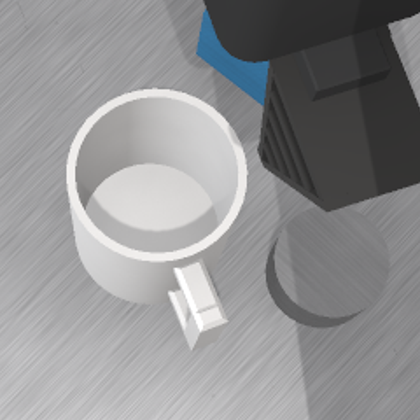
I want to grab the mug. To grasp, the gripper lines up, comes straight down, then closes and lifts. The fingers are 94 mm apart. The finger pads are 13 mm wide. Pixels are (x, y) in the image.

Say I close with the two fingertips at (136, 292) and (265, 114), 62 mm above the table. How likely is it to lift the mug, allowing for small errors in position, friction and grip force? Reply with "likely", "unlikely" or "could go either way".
could go either way
